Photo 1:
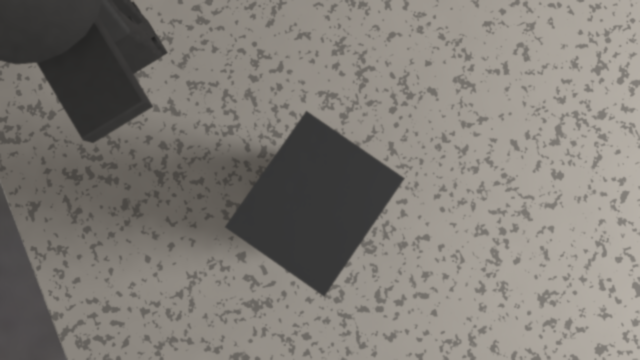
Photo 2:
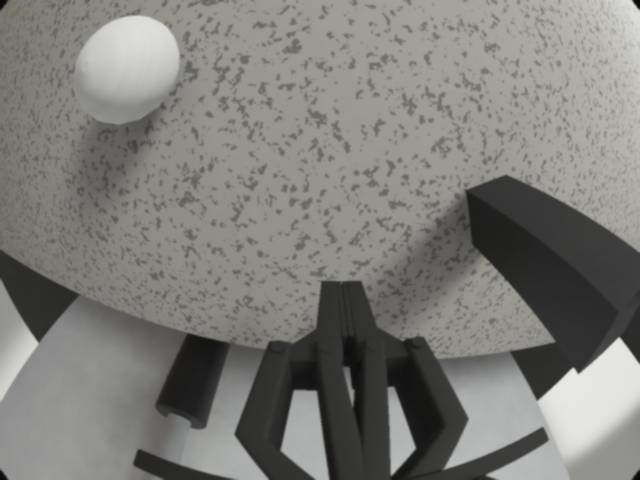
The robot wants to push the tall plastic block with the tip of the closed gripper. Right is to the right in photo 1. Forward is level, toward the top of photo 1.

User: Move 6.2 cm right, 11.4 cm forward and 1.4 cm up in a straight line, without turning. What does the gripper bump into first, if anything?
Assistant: Nothing
